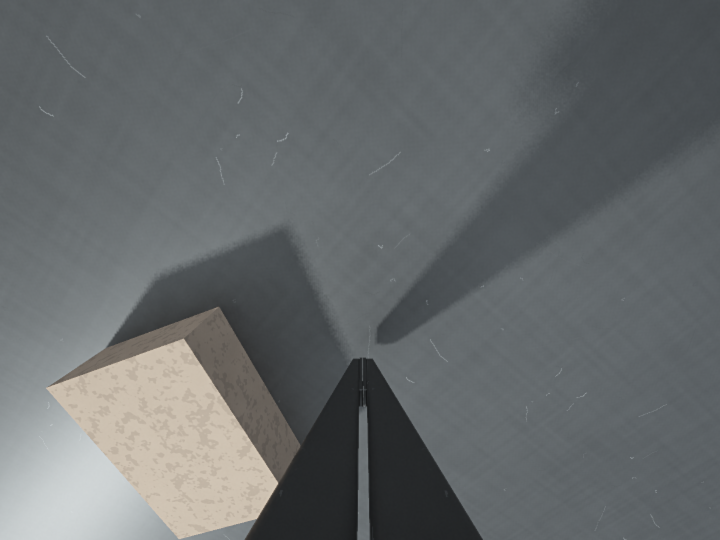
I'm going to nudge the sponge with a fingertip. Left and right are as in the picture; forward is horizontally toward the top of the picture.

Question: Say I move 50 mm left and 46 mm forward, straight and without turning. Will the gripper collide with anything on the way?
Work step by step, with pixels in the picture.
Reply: Path of the gripper's tip: (362, 364) to (233, 263)
Height above the table: 7 mm to 7 mm
Nothing is in the way.
Answer: No

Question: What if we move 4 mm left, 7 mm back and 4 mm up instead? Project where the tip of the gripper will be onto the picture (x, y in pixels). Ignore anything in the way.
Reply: (354, 384)
